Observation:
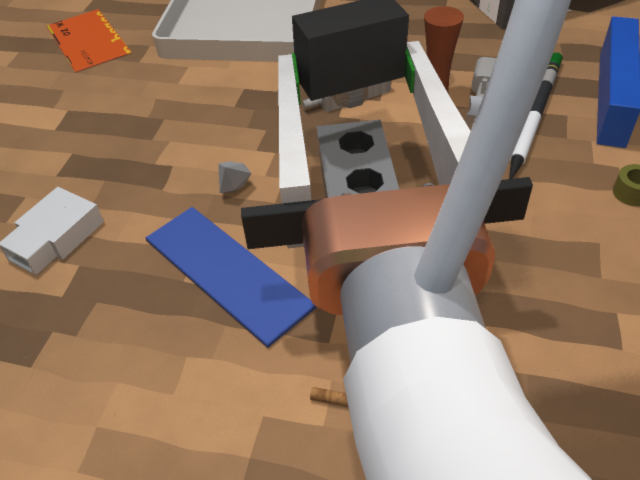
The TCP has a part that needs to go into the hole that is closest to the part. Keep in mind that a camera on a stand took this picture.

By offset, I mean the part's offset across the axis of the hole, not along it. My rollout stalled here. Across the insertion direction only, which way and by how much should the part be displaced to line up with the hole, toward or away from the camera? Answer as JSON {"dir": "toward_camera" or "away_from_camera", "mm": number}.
{"dir": "toward_camera", "mm": 9}

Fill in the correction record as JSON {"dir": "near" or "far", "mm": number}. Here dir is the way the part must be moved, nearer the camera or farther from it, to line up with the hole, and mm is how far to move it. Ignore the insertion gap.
{"dir": "near", "mm": 9}

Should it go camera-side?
Yes.

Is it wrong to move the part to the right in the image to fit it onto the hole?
No

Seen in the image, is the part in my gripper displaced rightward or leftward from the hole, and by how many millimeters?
Leftward, 4 mm
